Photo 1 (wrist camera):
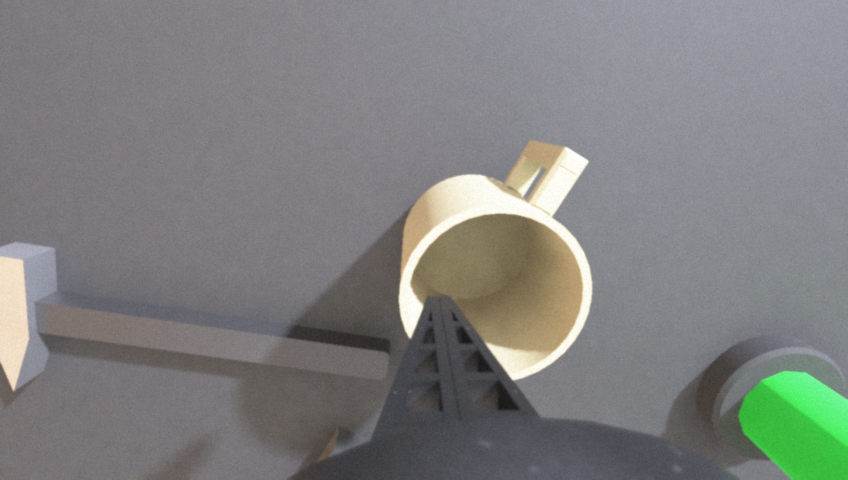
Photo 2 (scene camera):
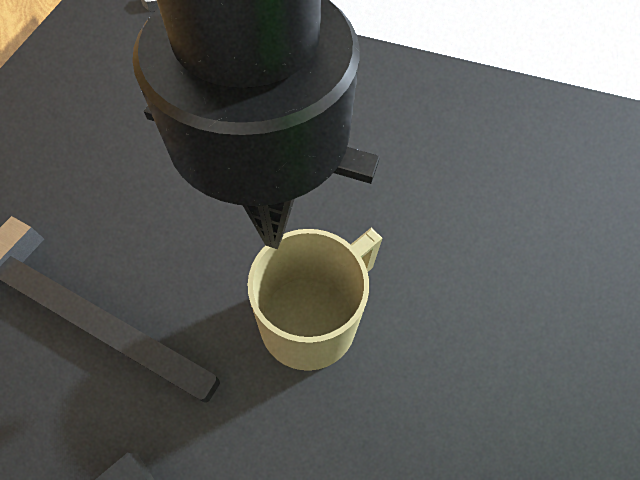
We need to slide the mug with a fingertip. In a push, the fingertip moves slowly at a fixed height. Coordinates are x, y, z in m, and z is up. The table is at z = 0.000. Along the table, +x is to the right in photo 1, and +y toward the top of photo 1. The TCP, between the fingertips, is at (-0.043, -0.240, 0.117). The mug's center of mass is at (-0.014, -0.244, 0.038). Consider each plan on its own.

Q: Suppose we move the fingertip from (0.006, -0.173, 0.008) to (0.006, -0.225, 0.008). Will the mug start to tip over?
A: No.

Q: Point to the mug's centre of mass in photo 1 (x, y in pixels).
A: (483, 251)

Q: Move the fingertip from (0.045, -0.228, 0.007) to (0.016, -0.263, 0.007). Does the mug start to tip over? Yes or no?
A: No

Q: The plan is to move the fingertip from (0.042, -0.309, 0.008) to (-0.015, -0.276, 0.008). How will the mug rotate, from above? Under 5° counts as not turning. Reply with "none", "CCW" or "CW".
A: CW

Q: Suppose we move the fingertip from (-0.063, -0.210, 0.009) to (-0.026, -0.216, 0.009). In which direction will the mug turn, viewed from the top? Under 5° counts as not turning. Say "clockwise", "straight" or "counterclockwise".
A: clockwise

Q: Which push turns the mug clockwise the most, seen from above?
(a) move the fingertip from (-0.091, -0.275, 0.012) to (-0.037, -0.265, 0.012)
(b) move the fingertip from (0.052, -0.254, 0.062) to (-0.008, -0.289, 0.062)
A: (b)
